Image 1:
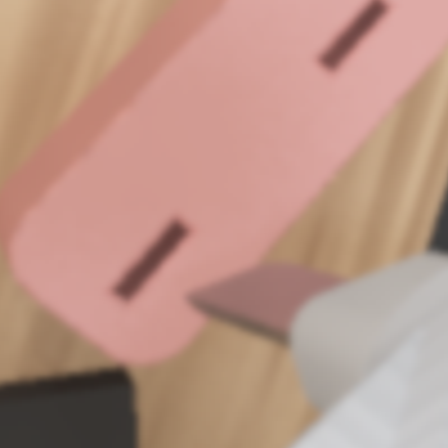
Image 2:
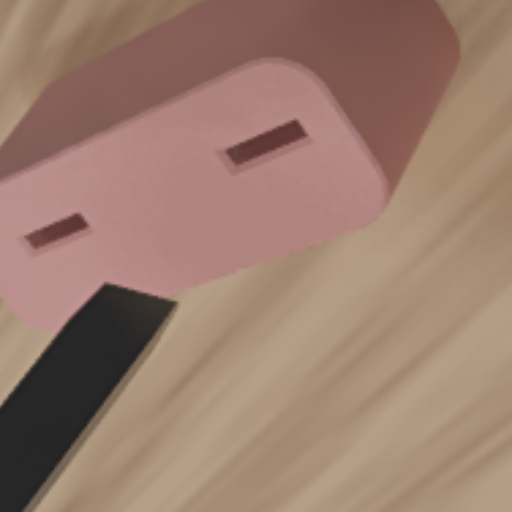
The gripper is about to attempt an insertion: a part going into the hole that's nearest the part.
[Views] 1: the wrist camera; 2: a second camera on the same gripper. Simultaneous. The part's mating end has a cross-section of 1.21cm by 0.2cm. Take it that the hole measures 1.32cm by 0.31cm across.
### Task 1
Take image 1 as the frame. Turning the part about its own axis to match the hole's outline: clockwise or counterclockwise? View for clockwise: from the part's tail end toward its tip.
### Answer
counterclockwise

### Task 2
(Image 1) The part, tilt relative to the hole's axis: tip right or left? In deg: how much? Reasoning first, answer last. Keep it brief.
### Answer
Tip at [225, 281]
50 mm back along its center line: [358, 324]
If it were straight, that would be at [314, 365]
The difference has a component of 45.4 px right
At about 9.48 px/mm, that's 45.4 / 9.48 = 4.8 mm
Its tail end leans asin(4.8 / 50) = 6° that way, so its tip points left
So: left, 6°

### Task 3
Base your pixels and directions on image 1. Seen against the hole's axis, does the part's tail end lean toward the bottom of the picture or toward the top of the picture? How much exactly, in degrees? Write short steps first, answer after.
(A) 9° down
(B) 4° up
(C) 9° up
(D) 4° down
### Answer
Tip at [225, 281]
50 mm back along its center line: [358, 324]
If it were straight, that would be at [314, 365]
The difference has a component of 35.3 px toward the top of the picture
At about 9.44 px/mm, that's 35.3 / 9.44 = 3.7 mm
Its tail end leans asin(3.7 / 50) = 4° that way, so its tip points toward the bottom of the picture
So: B

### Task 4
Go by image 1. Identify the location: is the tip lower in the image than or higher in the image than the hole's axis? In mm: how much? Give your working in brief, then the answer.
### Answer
Tip at [225, 281], hole at [152, 262]
Gap along the axis ≈ 33.1 mm
Pushed straight in, it lands at [183, 241]
Its miss has a component of 18.7 px toward the top of the picture
Scale that way ≈ 6.91 px/mm
Offset = 18.7 / 6.91 = 2.7 mm
So: higher, 2.7 mm
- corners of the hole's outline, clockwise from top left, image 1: [176, 219], [193, 232], [128, 305], [111, 292]
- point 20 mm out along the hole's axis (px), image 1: [175, 287]
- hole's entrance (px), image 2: [263, 146]
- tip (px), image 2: [141, 294]
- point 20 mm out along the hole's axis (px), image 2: [211, 231]
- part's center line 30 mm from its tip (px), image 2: [22, 449]
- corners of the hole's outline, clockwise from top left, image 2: [221, 153], [294, 122], [306, 139], [233, 169]
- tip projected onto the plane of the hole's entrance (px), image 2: [231, 150]

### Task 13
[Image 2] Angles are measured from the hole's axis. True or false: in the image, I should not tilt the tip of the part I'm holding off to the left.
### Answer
False

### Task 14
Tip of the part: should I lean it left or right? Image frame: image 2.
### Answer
Left.
